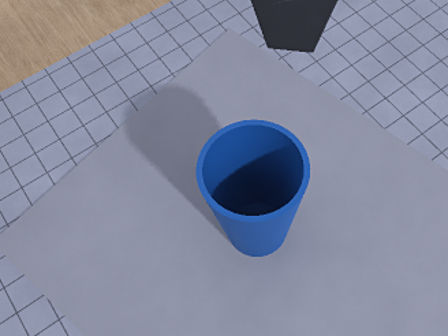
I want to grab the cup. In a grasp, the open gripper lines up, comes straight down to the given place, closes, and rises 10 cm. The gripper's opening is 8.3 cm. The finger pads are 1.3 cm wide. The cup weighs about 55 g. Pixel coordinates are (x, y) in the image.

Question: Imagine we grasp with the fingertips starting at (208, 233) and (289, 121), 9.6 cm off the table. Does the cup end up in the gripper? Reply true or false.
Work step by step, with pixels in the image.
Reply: Way in: clear.
The fingers overlap it by 0.4 cm from their tips.
Width at the pads: 6.3 cm
Once gripped, the pads press on it head-on.
Weight: about 55 g
Center of mass: (255, 203), 0.4 cm horizontally from the middle of where it's gripped
The pads can hold that.
Answer: true
